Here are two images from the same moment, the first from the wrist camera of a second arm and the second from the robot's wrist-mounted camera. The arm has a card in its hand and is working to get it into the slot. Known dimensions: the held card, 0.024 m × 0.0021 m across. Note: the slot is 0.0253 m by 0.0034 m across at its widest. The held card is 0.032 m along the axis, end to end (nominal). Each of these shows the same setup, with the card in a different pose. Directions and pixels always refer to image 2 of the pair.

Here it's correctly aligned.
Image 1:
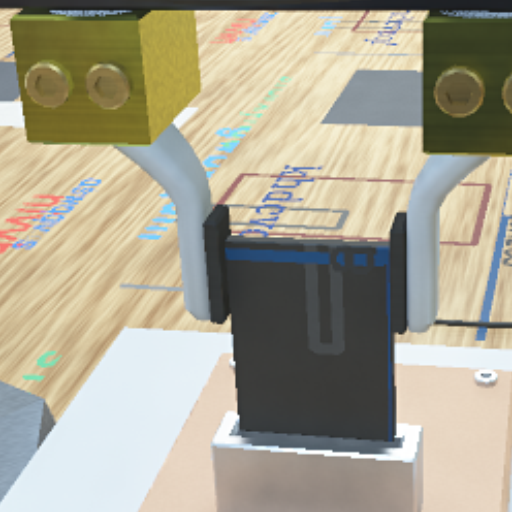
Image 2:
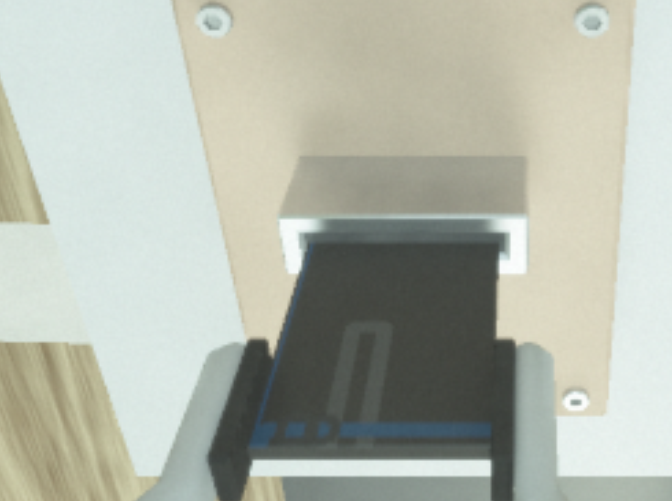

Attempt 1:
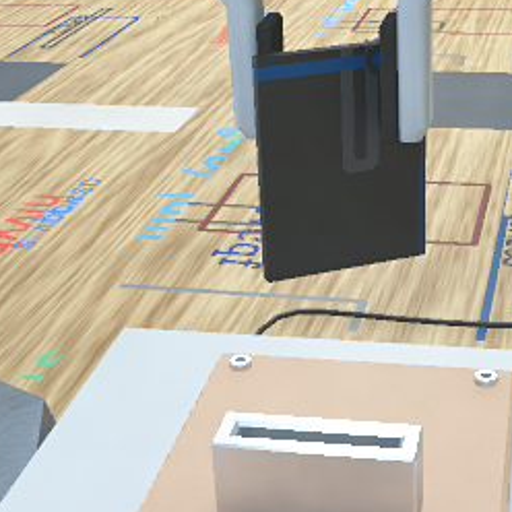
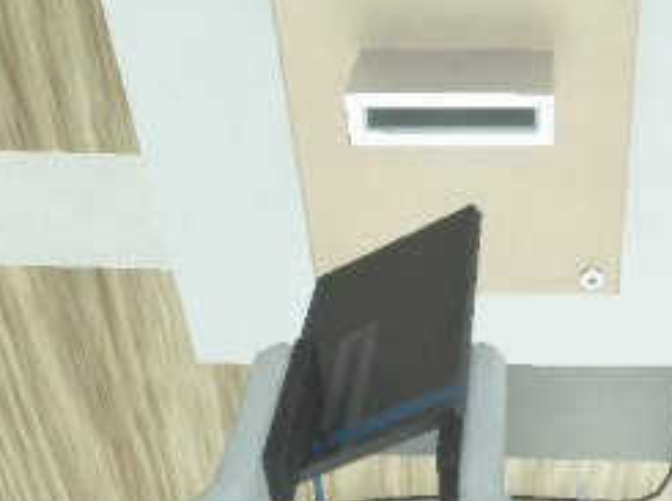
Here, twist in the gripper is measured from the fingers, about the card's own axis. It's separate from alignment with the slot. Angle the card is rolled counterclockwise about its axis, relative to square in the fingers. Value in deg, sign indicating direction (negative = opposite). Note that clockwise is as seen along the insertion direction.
31
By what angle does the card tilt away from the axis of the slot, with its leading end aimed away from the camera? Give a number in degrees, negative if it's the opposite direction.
0
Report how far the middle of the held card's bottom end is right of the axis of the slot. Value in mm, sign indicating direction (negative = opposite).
-4.4
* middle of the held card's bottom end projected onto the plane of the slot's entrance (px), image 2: (419, 130)

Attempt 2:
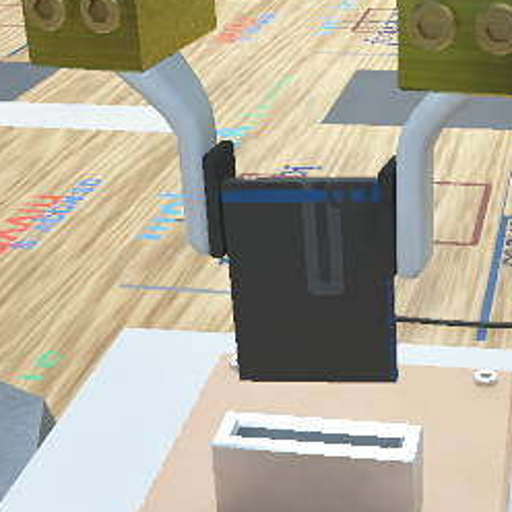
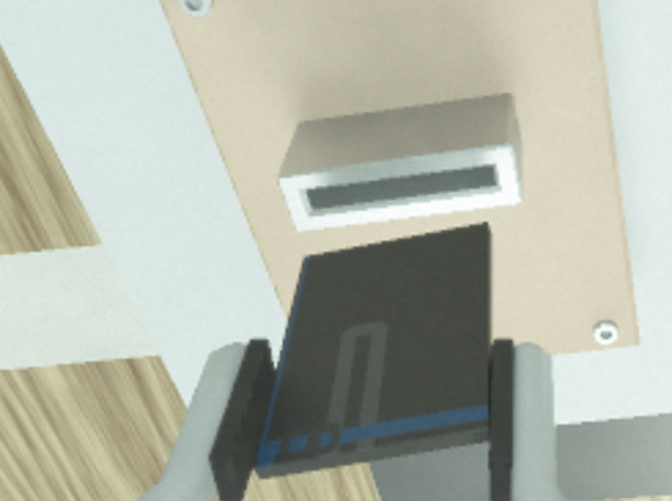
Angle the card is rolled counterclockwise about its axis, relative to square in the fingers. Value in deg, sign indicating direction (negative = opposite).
12
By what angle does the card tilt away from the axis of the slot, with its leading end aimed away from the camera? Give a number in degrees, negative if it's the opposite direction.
-1
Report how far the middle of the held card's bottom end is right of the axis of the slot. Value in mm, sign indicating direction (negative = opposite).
0.9
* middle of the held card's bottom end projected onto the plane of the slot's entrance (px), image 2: (404, 206)

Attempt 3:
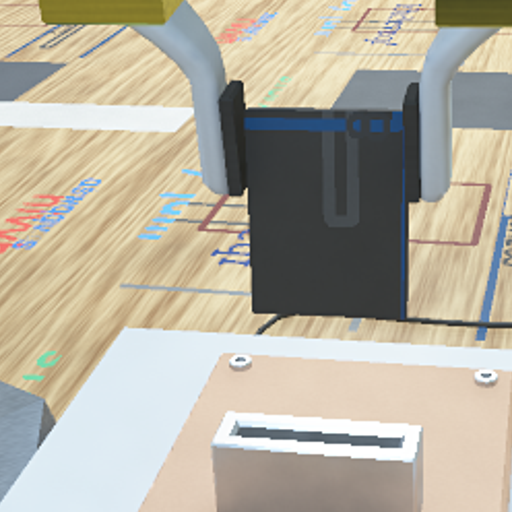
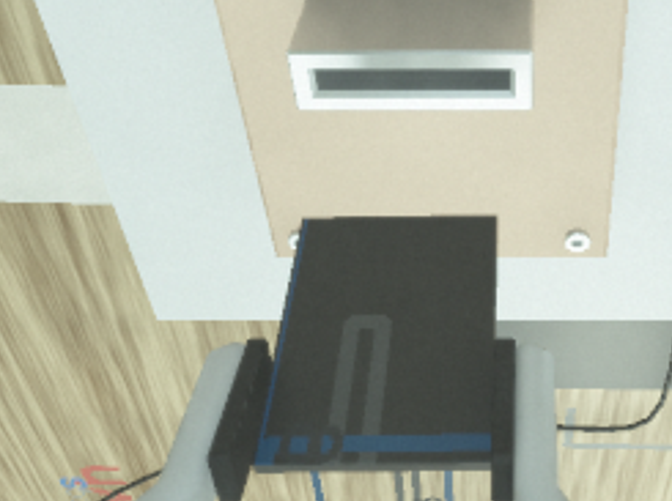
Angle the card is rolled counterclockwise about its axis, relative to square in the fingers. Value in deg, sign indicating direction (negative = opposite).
1
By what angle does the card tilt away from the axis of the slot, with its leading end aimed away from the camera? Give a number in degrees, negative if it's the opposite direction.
-6
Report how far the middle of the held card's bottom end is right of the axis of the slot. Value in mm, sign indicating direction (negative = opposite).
1.2
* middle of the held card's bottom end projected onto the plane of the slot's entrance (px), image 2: (412, 141)

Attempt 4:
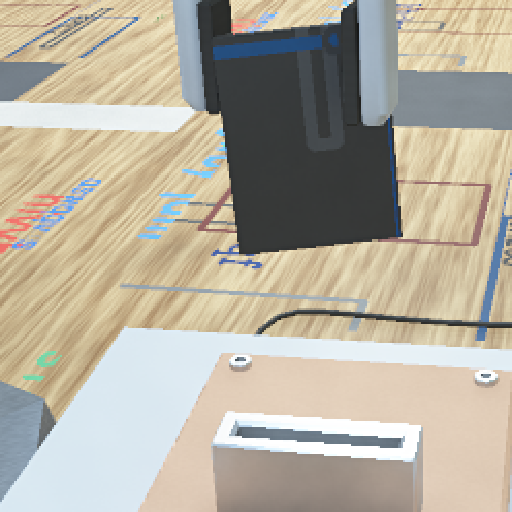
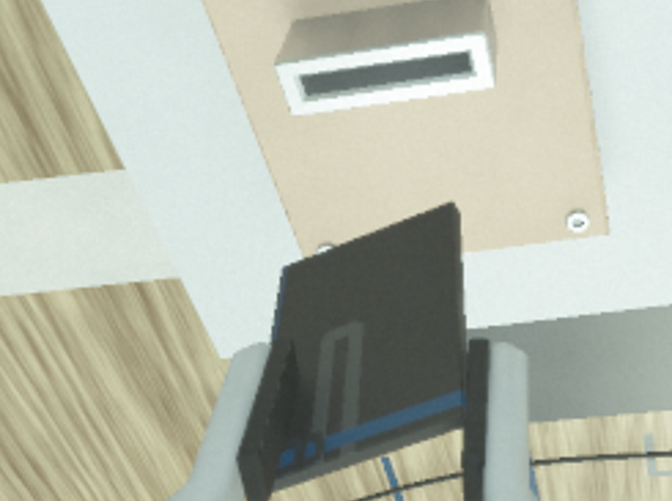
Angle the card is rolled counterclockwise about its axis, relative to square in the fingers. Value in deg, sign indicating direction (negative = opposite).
23
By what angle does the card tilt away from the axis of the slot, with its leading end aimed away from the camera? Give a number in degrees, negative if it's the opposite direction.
-1
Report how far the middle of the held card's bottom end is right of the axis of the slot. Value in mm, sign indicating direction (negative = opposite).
2.6
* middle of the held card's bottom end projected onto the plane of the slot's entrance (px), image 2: (394, 116)

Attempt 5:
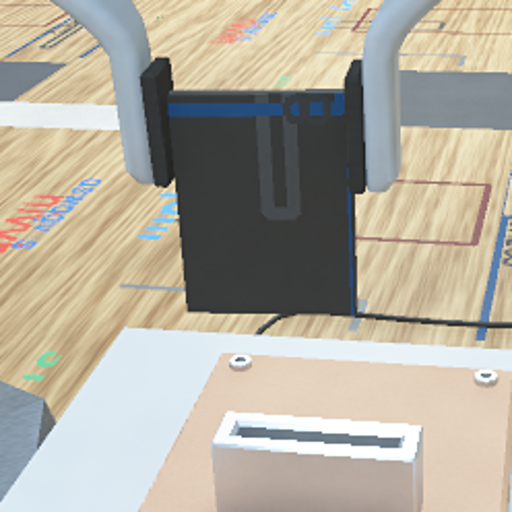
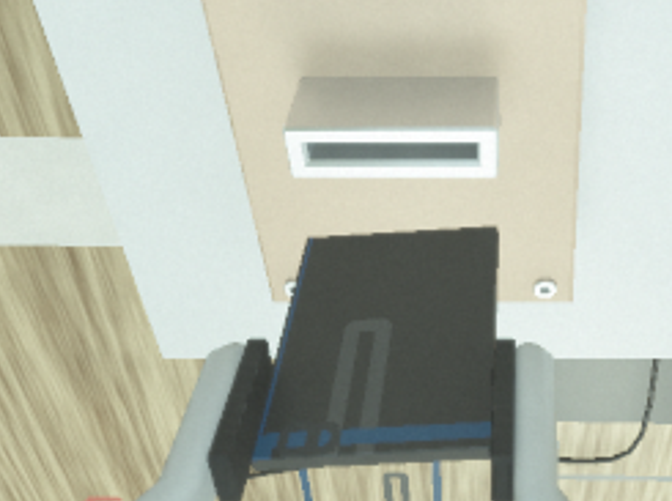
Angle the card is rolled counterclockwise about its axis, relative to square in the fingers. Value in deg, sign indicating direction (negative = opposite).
5
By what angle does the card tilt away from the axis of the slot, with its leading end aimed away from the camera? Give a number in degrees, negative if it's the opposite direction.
0
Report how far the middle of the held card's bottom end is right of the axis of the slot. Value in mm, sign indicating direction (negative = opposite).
3.3
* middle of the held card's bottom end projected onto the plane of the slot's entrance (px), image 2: (419, 125)
